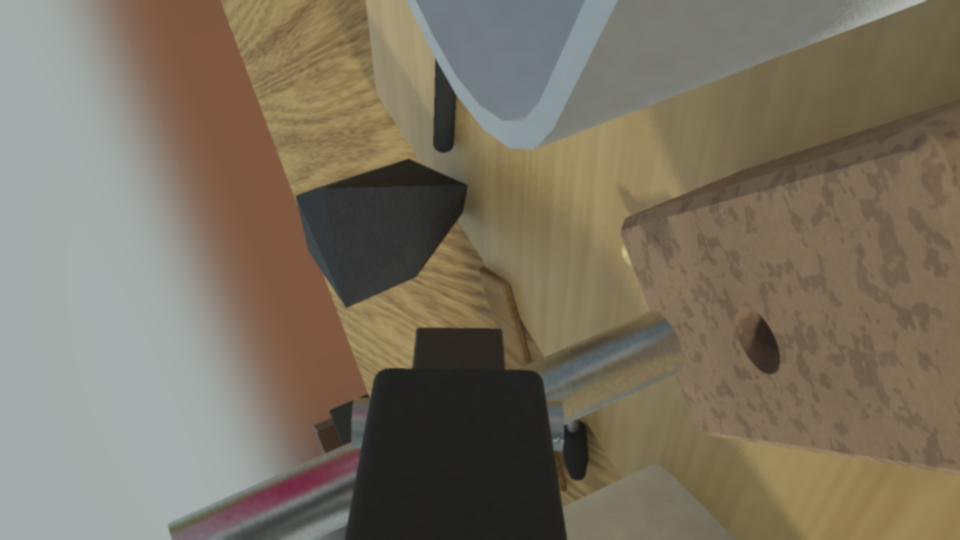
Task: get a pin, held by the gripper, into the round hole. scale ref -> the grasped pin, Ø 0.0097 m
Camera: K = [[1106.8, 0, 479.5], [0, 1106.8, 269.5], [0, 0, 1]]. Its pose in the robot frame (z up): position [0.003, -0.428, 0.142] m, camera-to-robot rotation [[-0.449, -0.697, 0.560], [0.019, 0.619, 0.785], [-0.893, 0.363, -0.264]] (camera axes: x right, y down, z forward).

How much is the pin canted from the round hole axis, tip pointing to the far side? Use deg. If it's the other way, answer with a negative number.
-1.0
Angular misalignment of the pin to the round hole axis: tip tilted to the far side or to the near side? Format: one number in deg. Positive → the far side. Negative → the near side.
-1.0
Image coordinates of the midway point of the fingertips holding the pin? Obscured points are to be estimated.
[457, 427]
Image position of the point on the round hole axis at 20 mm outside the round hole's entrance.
[633, 397]
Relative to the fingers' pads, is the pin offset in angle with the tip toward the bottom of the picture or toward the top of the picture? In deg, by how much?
up, 15.3°
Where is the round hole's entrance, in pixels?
[757, 340]
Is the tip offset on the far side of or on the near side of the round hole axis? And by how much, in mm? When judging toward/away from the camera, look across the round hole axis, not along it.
far side, 7.7 mm
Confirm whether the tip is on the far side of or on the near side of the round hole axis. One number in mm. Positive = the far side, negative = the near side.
7.7
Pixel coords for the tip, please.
[664, 341]
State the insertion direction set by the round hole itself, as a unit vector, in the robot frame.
[0.00, 0.00, -1.00]
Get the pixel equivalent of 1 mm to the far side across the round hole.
3.3
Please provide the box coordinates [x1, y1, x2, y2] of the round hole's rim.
[735, 306, 780, 374]
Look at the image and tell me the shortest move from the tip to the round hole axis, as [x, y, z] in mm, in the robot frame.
[-8.1, -4.5, 0.0]
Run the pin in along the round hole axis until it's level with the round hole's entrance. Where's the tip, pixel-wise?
[718, 317]
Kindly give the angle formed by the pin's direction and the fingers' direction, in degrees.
68.9°
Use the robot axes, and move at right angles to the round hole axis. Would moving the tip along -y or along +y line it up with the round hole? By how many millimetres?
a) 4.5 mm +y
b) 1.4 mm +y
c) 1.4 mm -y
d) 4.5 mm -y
d
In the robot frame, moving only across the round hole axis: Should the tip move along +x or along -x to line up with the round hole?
-x
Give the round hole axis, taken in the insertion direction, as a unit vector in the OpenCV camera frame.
[0.89, -0.36, 0.26]
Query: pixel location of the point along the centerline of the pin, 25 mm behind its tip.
[510, 410]
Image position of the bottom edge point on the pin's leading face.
[679, 371]
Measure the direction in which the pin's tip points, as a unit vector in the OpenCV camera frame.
[0.90, -0.37, 0.25]
